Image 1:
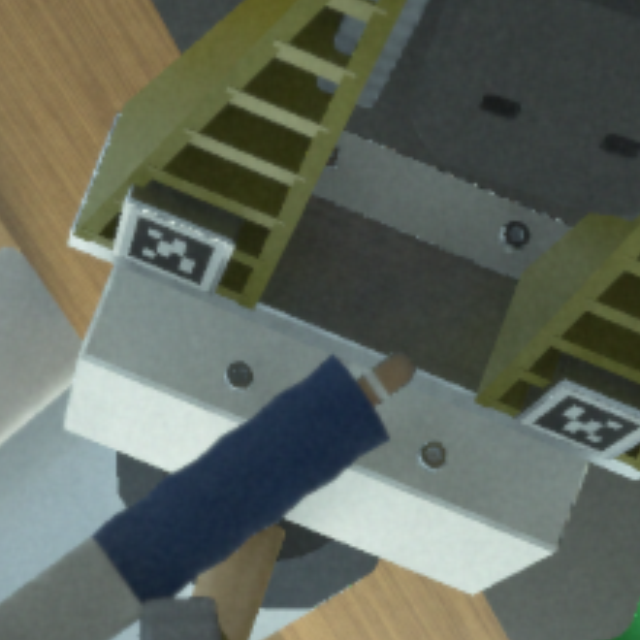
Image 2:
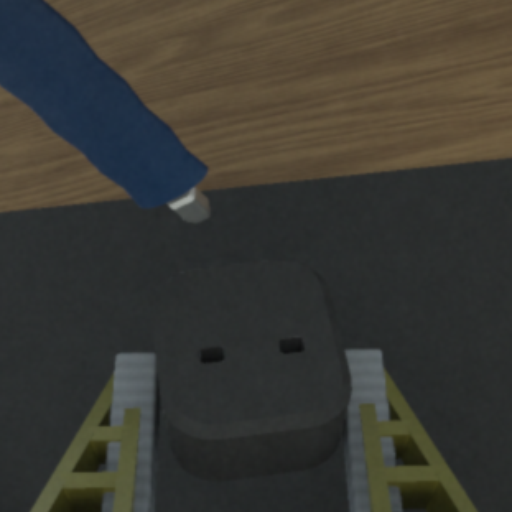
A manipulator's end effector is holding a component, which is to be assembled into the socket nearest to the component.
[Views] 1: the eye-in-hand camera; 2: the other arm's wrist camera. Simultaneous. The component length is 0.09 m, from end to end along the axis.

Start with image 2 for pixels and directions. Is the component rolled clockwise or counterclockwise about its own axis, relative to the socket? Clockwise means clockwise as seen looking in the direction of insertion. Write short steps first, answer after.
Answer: Across its tip, its midline runs from [195, 218] to [209, 211]
Matched to the socket, that would run from [195, 220] to [209, 210]
So it's rolled about 10° clockwise
Answer: Clockwise
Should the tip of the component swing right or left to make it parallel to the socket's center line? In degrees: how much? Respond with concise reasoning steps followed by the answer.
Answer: Tip at [202, 215]
20 mm back along its center line: [88, 106]
If it were straight, that would be at [190, 66]
The difference has a component of 106.9 px left
At about 9.76 px/mm, that's 106.9 / 9.76 = 11.0 mm
Its rear end leans asin(11.0 / 20) = 33° that way, so its tip points right
Answer: Left, 33°
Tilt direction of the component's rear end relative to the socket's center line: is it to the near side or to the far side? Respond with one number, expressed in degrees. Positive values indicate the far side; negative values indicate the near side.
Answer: -3
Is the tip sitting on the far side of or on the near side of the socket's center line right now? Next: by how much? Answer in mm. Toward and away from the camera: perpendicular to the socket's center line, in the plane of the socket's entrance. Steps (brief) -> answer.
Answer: Image 2: tip at [202, 215], socket at [211, 354]
Image 1: tip at [408, 362], socket at [500, 107]
Let g be the gap along the axis, d the offset away from image 2's camera, and s the offset to the right in image 2
s ≈ 0.3 mm
In image 2 it looks 17.4 mm out along the axis: 0.58 g + 0.82 d = 17.4
In image 1 it looks 23.8 mm out along the axis: 0.84 g - 0.53 d + 0.06 s = 23.8
Solving: g = 28.8 mm, d = 0.8 mm
Answer: Far side, 0.8 mm
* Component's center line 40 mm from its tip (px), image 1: [96, 591]
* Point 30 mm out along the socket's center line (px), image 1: [398, 375]
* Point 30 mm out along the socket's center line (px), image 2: [199, 214]
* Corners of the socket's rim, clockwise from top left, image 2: [198, 348], [222, 345], [225, 360], [200, 363]
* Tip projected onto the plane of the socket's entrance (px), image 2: [213, 349]
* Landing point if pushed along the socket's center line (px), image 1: [506, 103]
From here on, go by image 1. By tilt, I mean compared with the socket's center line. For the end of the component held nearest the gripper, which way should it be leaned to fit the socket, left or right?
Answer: right
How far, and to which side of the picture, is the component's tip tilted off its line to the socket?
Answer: 33° to the right
